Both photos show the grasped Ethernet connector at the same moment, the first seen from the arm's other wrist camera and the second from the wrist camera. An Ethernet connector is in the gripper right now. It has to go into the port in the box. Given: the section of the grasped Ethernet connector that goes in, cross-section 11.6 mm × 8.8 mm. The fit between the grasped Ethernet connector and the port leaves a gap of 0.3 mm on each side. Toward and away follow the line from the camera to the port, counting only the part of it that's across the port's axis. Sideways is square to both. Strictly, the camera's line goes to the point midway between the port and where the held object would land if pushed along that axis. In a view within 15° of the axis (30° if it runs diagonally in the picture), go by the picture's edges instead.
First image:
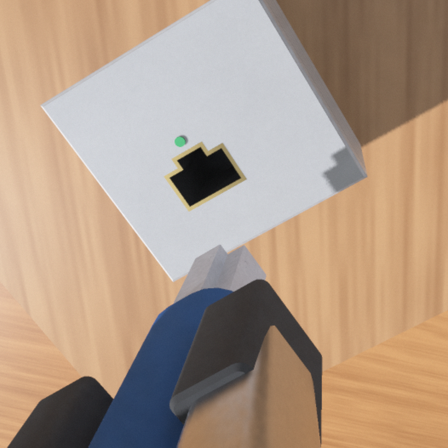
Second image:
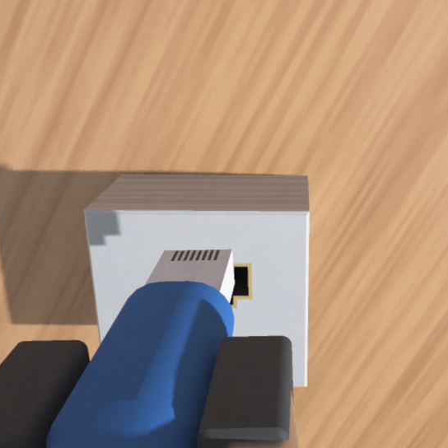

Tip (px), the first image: [227, 275]
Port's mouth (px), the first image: [205, 177]
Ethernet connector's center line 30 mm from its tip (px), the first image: [178, 413]
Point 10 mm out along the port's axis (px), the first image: [192, 197]
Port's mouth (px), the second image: [219, 281]
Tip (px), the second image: [199, 266]
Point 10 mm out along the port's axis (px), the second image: [211, 308]
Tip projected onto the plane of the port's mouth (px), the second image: [216, 224]
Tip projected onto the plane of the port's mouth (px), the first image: [243, 230]

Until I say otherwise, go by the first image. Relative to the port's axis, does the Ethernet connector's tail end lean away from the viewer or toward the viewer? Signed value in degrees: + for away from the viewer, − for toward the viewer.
0

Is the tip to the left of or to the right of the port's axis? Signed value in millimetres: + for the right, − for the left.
11

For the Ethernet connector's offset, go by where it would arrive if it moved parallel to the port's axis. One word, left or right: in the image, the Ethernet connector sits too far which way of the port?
right

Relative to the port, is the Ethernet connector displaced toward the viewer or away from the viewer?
Away from the viewer

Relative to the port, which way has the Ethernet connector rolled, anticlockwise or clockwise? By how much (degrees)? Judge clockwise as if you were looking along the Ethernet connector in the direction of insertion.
Anticlockwise, 2°

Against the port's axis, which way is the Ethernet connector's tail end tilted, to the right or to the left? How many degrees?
0°

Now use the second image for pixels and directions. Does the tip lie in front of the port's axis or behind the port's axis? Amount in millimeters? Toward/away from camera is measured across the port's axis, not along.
In front, 12 mm
